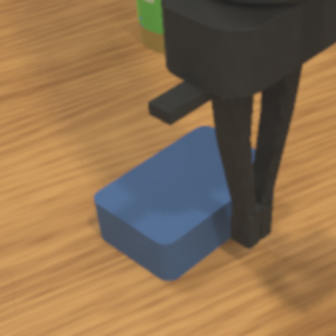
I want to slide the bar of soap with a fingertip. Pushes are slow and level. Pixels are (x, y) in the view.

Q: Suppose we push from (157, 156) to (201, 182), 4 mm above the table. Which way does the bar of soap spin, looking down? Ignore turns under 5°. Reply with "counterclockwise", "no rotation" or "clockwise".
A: clockwise
